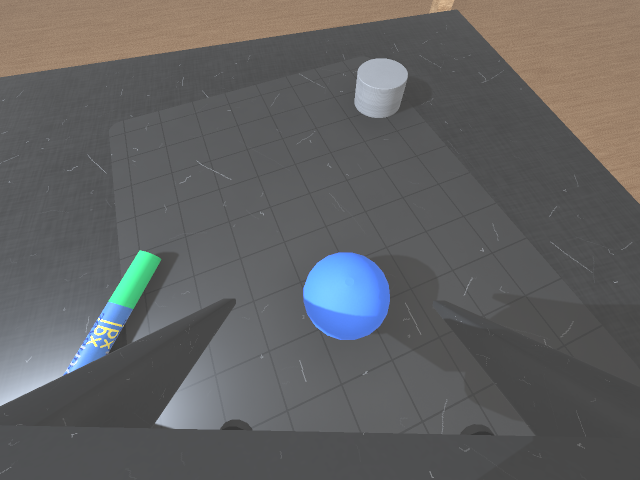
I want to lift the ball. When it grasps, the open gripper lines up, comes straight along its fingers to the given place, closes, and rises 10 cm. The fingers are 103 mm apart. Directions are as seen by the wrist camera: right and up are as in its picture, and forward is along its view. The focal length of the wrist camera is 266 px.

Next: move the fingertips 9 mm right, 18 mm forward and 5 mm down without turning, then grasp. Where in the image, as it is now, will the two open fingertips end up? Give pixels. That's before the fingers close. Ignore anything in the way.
(261, 303) and (435, 305)

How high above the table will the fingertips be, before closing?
39 mm

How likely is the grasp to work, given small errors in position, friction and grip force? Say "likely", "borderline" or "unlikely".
borderline
